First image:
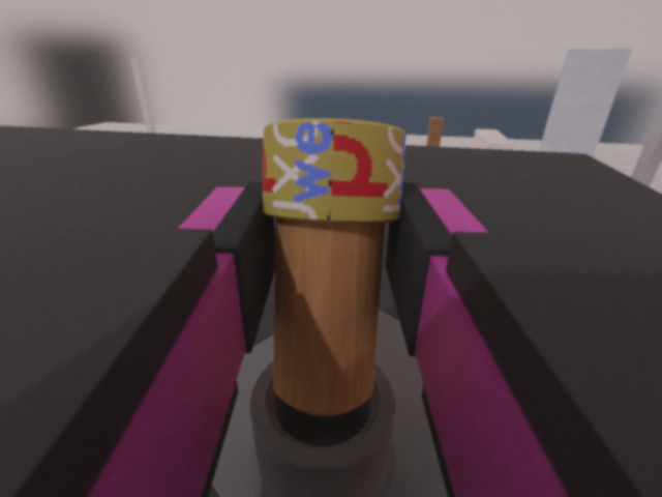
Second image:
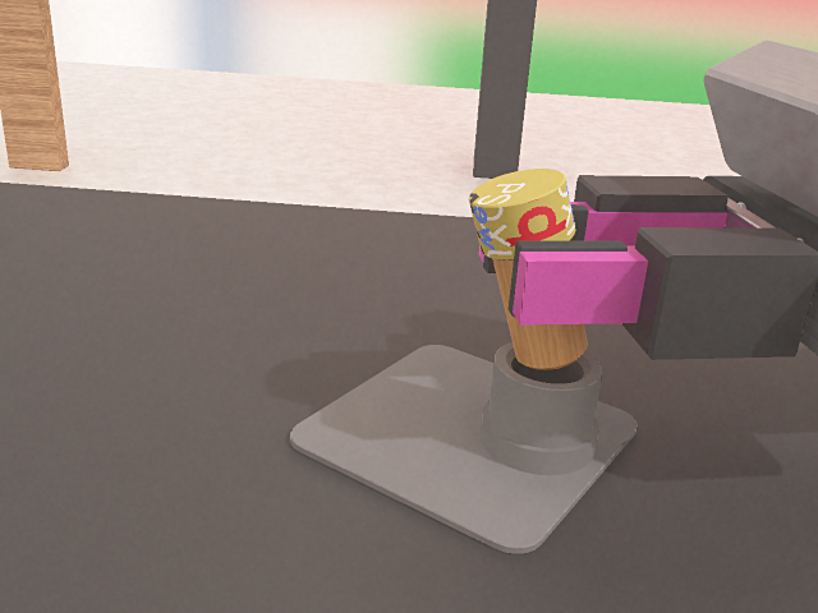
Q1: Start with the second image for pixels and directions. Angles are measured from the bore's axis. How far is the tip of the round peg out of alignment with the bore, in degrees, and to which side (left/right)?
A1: 17 degrees, right
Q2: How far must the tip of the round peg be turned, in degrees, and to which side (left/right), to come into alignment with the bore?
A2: 17 degrees, left
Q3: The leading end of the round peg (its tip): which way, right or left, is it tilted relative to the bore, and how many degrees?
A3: Right, 17°
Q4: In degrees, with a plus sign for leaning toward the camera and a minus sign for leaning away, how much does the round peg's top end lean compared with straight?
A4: +5°
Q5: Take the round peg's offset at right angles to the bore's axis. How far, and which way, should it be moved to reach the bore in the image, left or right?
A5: 1.0 mm left
